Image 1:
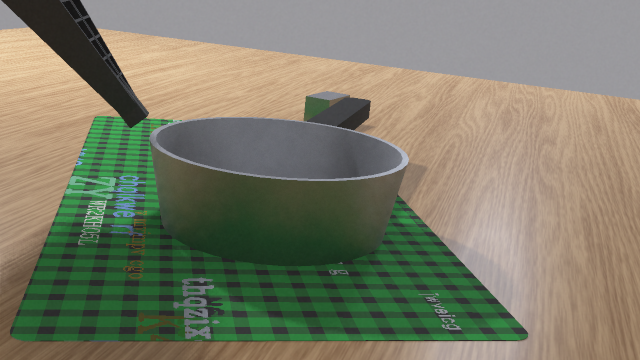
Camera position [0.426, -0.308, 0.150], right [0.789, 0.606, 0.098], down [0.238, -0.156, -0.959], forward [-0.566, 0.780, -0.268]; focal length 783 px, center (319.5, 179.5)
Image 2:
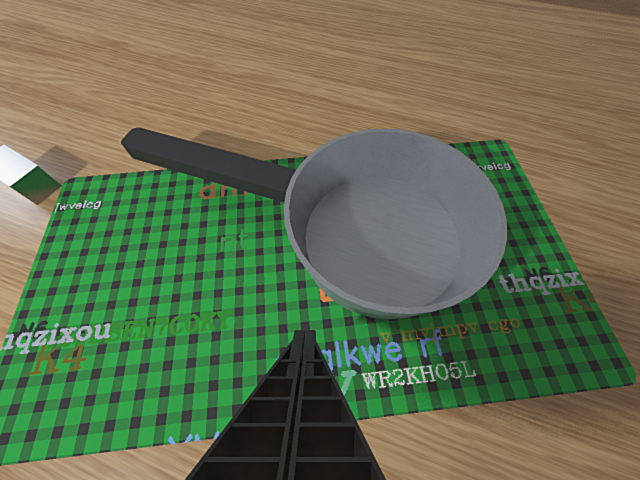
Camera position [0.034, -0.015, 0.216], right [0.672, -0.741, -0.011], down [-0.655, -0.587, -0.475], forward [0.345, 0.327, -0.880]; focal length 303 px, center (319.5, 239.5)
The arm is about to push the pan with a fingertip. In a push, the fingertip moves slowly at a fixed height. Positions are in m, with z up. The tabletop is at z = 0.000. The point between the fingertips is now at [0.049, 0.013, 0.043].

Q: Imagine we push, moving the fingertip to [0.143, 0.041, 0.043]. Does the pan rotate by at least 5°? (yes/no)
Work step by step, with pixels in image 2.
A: The push goes from [305, 340] to [369, 207].
In image 2, it goes mostly up.
The center of mass is at [370, 224]. Projected to the push's height, it's at [375, 205].
The push's line passes through the center of mass.
Pushing up, through the center of mass, slides it with almost no turn.
Answer: no

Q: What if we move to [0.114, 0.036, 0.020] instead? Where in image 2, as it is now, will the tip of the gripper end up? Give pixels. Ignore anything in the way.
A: [345, 254]

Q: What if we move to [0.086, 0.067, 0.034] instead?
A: [285, 245]

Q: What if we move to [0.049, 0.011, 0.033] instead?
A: [308, 345]
